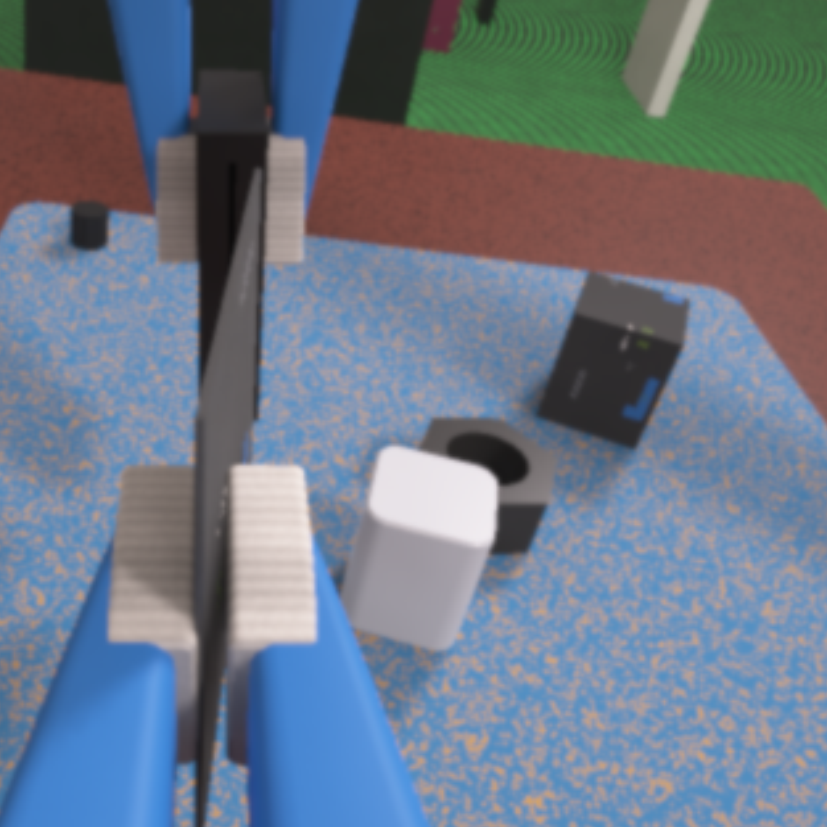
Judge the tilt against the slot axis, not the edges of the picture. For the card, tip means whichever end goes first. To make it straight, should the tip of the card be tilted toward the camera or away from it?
The tip should be tilted 8° toward the camera.
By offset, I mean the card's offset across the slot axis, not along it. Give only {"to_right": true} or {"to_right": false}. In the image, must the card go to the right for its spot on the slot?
{"to_right": false}
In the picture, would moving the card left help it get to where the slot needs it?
Yes
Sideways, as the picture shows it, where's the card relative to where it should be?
Too far right
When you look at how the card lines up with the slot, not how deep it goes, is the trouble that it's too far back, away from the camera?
No
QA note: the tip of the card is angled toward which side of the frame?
Right
